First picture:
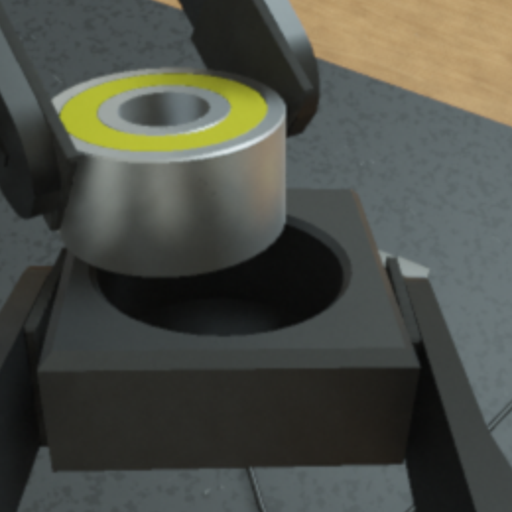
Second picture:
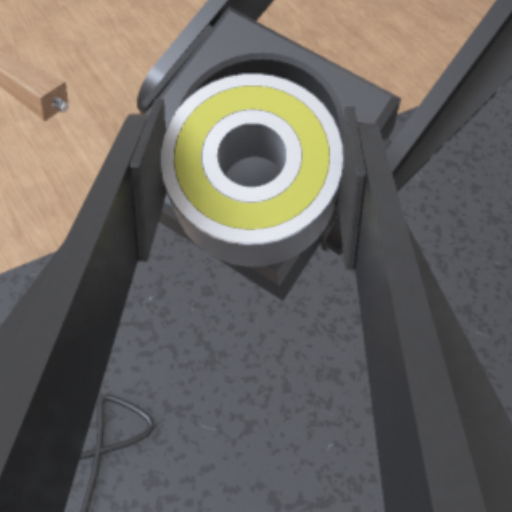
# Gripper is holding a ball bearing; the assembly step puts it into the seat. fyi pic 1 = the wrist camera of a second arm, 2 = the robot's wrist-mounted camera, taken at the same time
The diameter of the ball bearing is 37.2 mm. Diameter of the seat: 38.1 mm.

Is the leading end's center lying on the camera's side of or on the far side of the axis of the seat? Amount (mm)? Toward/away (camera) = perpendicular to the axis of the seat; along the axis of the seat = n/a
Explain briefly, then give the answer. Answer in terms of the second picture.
The second picture: leading end at [254, 185], seat at [258, 127]
The first picture: leading end at [173, 216], seat at [221, 262]
Let g be the gap along the axis, d the offset away from the second picture's camera, and s the offset to the right in the second picture
s ≈ -3.7 mm
In the second picture it looks -12.9 mm out along the axis: 0.43 g + 0.9 d + 0.02 s = -12.9
In the first picture it looks 7.4 mm out along the axis: 0.87 g - 0.34 d - 0.35 s = 7.4
Solving: g = 1.2 mm, d = -14.8 mm
=> 14.8 mm to the camera's side

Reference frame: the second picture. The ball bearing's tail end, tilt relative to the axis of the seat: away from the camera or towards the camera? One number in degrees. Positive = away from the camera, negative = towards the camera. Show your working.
Leading end at [254, 185]
10 mm back along its center line: [253, 169]
If it were straight, that would be at [250, 169]
The difference has a component of 0.6 px towards the camera
At about 4.36 px/mm, that's 0.6 / 4.36 = 0.1 mm
Its tail end leans asin(0.1 / 10) = 1° that way, so its leading end points away from the camera
=> -1

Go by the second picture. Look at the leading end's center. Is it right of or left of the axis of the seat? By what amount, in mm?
3.7 mm left

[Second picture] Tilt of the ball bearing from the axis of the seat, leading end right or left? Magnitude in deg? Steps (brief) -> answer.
Leading end at [254, 185]
10 mm back along its center line: [253, 169]
If it were straight, that would be at [250, 169]
The difference has a component of 2.4 px right
At about 4.7 px/mm, that's 2.4 / 4.7 = 0.5 mm
Its tail end leans asin(0.5 / 10) = 3° that way, so its leading end points left
=> 3° left
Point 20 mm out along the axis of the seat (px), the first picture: [221, 137]
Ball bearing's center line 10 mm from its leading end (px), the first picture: [168, 160]
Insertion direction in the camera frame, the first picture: [-0.04, 0.81, 0.58]
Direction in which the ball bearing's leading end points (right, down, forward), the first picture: [0.01, 0.80, 0.60]
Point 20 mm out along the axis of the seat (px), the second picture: [251, 86]
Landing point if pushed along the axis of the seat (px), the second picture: [255, 187]
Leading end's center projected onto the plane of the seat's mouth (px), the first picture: [173, 223]

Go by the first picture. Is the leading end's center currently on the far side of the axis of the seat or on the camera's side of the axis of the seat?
Far side

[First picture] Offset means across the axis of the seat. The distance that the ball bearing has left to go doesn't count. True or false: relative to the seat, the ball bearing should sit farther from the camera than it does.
False

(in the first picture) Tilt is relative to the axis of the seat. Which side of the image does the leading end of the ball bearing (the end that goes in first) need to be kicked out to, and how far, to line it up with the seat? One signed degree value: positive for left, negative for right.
3°

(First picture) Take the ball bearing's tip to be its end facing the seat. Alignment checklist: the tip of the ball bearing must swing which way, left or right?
left
